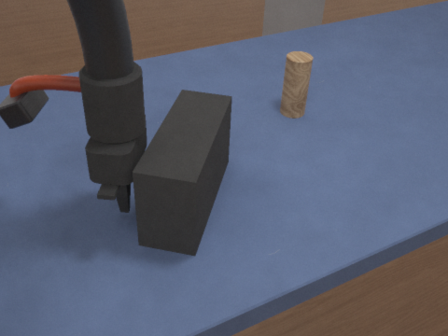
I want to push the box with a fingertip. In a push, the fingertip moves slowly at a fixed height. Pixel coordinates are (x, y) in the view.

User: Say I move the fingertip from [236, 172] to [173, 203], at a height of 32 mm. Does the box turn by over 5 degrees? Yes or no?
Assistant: Yes

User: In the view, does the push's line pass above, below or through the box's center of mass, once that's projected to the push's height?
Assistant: Below it

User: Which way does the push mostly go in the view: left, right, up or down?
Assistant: left
